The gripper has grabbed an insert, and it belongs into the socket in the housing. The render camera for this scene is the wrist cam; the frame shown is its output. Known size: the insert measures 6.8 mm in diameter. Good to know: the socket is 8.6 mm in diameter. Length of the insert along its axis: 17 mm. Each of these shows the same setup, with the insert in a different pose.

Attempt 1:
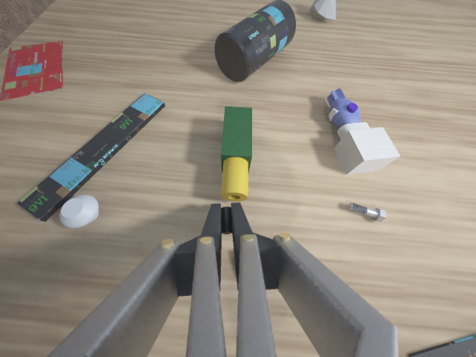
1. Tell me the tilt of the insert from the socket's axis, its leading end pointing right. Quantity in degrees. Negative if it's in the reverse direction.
-4
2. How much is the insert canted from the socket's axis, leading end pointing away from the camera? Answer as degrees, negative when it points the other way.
0
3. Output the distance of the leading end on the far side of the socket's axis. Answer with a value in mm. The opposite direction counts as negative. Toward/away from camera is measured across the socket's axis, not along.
+1.6
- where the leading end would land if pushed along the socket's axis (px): [227, 197]

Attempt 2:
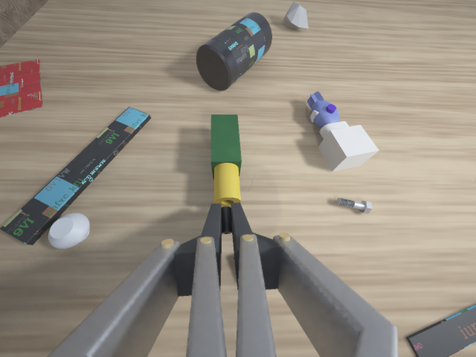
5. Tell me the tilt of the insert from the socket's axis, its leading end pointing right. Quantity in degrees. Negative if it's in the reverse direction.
0
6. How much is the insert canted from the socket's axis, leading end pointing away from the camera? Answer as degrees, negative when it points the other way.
0
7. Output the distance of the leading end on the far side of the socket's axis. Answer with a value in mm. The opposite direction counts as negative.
-2.0
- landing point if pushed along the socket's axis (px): [225, 201]

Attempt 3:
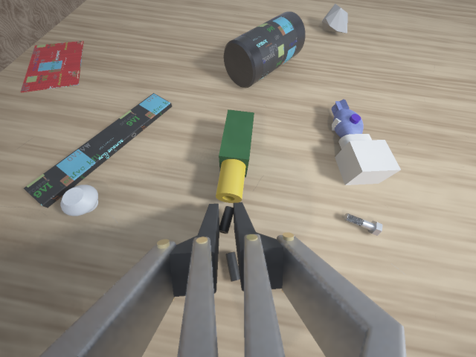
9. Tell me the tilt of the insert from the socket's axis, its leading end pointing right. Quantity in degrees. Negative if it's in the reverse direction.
+8
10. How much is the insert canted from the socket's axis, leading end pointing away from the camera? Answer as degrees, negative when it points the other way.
0
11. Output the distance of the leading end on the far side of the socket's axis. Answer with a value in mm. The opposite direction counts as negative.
-0.2
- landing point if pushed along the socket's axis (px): [231, 198]

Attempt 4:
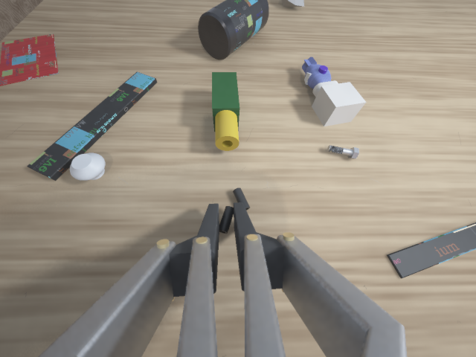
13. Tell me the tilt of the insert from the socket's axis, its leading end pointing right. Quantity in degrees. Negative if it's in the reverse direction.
+19
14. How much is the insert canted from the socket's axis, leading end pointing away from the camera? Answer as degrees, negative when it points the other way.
+2
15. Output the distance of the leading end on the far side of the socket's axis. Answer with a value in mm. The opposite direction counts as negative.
+5.0
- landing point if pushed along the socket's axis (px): [227, 147]

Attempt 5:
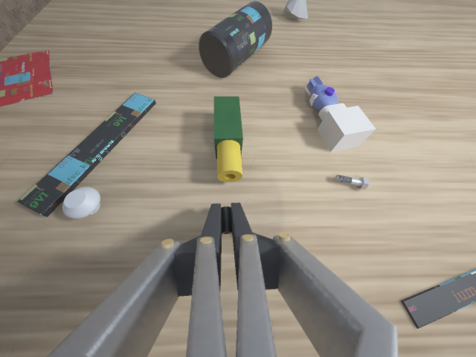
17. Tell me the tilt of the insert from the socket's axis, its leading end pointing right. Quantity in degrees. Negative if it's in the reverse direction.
0
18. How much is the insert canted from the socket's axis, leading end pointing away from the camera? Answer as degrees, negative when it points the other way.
0
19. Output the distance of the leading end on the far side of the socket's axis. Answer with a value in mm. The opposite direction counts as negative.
+0.3
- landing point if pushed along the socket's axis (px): [224, 177]

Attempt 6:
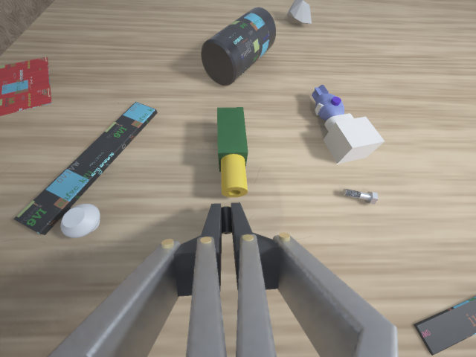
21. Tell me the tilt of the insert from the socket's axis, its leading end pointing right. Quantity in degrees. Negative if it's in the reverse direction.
0
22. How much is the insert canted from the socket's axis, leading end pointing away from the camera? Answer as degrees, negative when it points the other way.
0
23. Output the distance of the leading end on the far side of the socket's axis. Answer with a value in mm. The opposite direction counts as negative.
-0.5
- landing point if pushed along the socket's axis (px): [225, 192]
